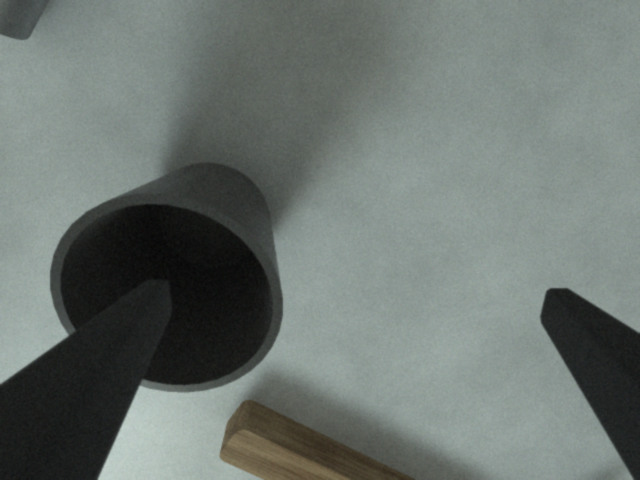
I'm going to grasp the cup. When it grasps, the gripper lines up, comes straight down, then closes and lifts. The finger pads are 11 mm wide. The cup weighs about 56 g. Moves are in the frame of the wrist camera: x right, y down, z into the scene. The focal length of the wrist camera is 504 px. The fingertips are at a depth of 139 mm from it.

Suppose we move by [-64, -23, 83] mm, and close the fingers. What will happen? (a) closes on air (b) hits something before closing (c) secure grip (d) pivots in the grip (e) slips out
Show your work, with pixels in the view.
Open fingertips: [81, 223] and [314, 228]
Their height above the table: 17 mm
Way in: clear.
The fingers overlap it by 57 mm from their tips.
Width at the pads: 77 mm
Once gripped, the pads press on it head-on.
Weight: about 56 g
Center of mass: [195, 250], 4 mm horizontally from the middle of where it's gripped
The pads can hold that.
Answer: c
